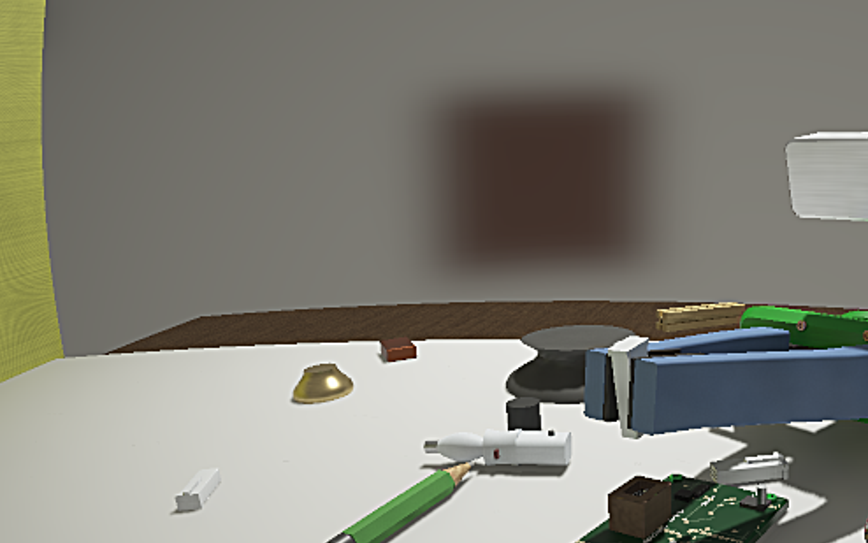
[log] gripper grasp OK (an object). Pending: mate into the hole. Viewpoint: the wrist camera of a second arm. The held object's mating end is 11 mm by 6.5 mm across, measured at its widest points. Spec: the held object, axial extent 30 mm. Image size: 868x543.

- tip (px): (638, 431)
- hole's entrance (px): (639, 488)
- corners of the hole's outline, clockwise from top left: (621, 492), (639, 480), (657, 484), (639, 496)
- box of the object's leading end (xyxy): [620, 422, 656, 440]
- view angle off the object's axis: 64 deg
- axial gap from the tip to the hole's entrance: 21 mm
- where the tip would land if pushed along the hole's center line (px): (640, 491)
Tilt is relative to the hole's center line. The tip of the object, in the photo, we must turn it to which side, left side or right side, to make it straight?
left
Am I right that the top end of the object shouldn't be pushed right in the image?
No
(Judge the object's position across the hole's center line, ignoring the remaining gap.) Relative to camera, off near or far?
Near
